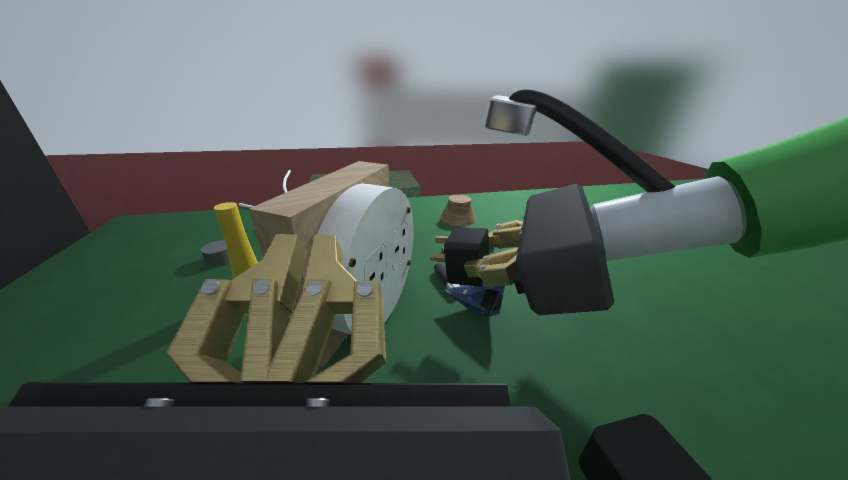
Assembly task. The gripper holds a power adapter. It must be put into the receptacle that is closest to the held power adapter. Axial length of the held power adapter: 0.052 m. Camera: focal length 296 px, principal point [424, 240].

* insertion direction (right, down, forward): [-0.94, -0.19, 0.29]
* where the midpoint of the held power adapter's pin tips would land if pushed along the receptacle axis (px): [402, 246]
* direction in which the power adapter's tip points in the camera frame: [-0.93, -0.05, 0.37]
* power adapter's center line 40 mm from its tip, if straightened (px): [472, 261]

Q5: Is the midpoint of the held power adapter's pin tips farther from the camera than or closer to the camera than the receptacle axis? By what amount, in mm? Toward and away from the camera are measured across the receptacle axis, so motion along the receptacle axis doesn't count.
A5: Can't tell exactly from this view: somewhere between 2.0 mm closer and 11.0 mm farther. I'd look again from closer, or from another side.
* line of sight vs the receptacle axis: 69°
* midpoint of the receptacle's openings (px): [400, 245]

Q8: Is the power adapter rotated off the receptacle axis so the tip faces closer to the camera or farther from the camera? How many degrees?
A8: farther, 5°
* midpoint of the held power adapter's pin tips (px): [433, 253]
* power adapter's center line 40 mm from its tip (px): [472, 256]
